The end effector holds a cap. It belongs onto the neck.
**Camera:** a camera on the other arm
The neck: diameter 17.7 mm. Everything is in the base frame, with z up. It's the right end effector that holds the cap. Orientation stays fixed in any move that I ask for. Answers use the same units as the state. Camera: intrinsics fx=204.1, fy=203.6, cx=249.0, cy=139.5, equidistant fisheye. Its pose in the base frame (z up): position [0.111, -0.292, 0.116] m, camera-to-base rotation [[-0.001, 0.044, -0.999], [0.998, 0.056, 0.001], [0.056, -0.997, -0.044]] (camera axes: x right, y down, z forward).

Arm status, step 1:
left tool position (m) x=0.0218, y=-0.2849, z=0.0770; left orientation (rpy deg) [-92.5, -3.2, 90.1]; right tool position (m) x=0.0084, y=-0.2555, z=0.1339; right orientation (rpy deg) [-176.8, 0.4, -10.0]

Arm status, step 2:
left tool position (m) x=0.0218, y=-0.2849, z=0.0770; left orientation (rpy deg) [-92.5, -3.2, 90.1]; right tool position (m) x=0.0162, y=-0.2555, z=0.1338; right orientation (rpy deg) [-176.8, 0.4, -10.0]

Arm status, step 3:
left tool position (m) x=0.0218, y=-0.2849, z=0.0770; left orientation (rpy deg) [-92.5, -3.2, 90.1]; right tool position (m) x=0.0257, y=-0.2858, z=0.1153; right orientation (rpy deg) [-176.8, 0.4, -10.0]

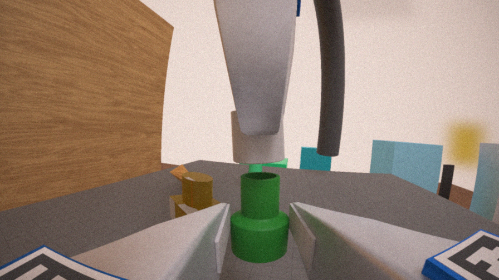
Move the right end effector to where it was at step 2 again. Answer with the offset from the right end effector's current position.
x=-0.0095, y=0.0303, z=0.0185
